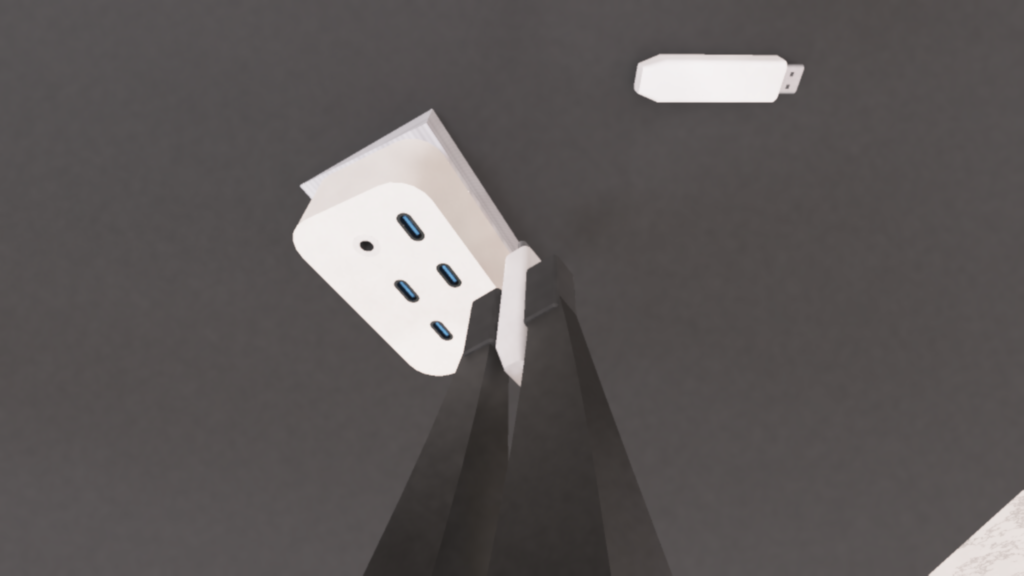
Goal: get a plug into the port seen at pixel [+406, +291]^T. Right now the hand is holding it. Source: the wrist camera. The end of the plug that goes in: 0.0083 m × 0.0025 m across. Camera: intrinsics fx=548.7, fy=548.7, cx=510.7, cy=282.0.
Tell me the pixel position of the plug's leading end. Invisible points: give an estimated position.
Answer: [528, 251]
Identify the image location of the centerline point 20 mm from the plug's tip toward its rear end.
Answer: [526, 293]
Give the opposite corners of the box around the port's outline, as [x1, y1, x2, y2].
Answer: [396, 281, 416, 300]
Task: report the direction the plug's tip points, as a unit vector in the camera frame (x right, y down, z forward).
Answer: [0.05, -0.57, 0.82]
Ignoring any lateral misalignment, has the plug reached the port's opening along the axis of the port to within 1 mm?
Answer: Yes
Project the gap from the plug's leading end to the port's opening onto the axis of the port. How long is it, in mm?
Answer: 0.6 mm
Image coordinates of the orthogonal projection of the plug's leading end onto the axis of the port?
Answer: [406, 292]
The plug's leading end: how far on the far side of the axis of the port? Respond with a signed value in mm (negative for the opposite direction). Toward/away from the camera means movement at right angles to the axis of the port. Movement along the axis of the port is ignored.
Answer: -24.0
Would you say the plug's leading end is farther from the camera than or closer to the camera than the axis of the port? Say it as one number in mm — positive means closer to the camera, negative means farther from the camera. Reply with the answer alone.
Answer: 24.0
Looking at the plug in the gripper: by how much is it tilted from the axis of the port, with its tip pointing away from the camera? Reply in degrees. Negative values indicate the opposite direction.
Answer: 8
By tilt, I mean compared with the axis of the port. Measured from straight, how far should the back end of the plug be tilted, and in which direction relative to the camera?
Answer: 8°, away from the camera
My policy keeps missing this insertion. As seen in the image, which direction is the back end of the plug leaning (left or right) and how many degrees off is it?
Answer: Left, 2 degrees
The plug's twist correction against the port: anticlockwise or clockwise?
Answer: The twist correction is clockwise.
